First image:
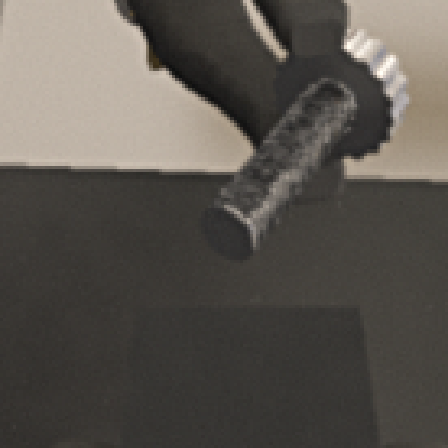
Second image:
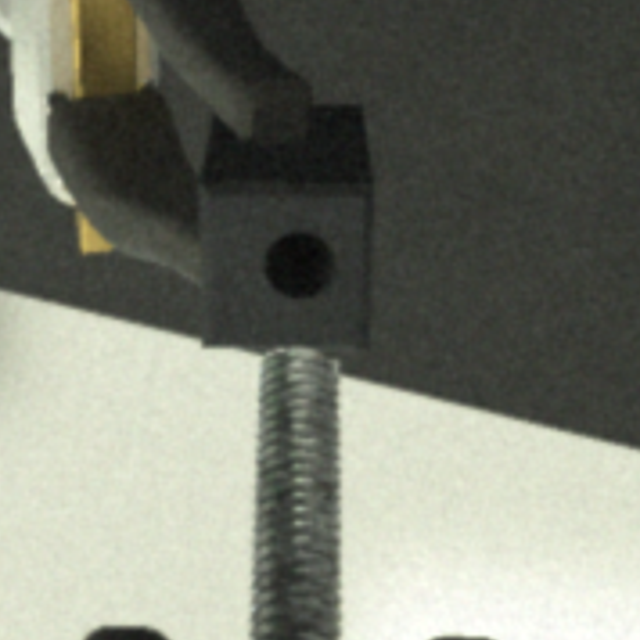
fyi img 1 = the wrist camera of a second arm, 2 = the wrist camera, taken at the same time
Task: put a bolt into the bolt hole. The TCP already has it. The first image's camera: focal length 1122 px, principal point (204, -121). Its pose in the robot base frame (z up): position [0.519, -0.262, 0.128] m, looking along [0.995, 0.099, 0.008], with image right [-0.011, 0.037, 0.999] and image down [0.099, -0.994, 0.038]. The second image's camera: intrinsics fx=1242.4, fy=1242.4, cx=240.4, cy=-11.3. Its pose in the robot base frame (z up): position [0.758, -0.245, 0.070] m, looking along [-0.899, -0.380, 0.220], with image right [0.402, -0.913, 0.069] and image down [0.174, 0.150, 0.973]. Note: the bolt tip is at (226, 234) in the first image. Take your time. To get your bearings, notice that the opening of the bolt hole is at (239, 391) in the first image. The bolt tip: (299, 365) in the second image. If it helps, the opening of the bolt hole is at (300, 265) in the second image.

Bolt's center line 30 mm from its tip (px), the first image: (325, 111)
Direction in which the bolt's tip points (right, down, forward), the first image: [-0.48, 0.33, -0.81]
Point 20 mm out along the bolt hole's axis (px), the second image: (300, 356)
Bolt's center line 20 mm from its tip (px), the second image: (296, 573)
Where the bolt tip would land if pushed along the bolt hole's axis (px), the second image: (299, 254)
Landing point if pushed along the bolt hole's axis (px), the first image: (225, 390)
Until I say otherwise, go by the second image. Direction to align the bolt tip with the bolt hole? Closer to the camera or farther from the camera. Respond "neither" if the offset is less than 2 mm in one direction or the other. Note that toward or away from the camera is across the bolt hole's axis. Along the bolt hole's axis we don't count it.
neither
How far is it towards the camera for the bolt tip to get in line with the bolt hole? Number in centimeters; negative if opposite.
-0.14
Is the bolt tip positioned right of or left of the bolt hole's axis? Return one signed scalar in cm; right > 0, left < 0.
-0.01
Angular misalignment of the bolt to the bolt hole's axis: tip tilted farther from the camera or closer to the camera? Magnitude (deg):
Closer, 27.5°
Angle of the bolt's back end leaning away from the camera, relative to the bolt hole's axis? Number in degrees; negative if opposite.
+27.5
